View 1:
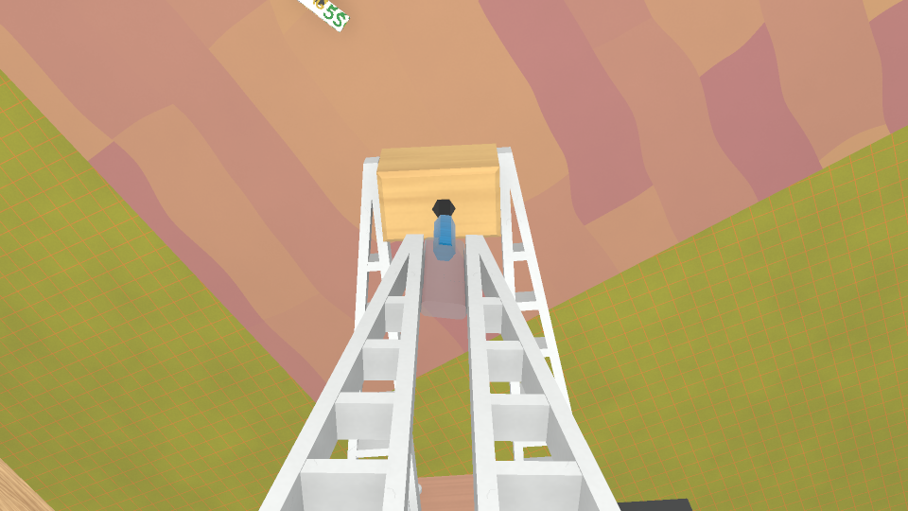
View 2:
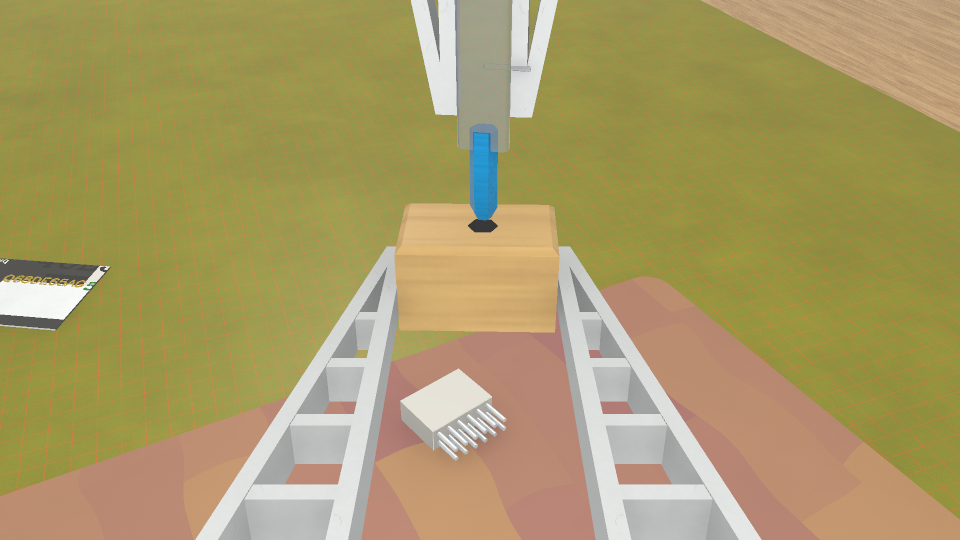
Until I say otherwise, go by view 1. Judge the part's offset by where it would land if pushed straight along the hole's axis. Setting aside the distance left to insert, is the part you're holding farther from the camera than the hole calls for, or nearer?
Farther
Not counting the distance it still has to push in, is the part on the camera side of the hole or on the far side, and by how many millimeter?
On the far side, 1 mm.
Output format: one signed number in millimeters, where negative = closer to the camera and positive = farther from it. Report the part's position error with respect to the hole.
1
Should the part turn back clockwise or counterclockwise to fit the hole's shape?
counterclockwise
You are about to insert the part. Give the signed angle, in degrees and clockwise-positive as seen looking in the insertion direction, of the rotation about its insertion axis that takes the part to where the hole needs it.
-10°
